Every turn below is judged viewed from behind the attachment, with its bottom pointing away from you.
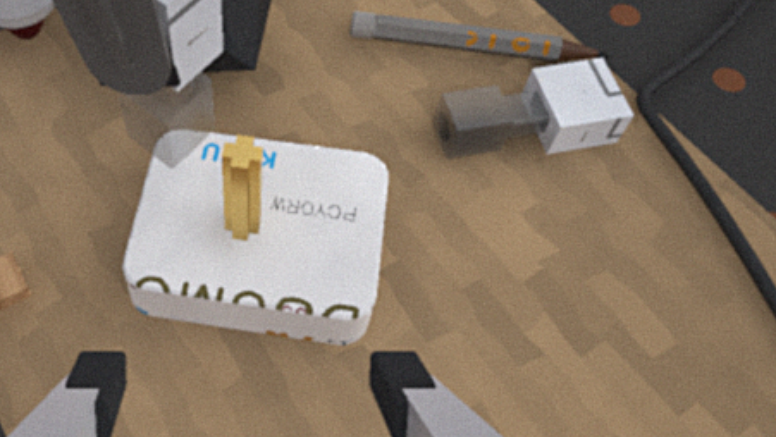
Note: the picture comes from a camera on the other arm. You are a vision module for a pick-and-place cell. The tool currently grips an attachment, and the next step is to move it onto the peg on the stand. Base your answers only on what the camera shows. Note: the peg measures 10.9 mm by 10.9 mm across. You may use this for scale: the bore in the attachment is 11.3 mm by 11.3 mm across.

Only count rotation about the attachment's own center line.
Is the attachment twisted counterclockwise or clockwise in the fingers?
clockwise
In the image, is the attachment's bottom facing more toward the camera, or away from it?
away
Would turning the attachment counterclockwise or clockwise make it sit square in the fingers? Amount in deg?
32 degrees counterclockwise
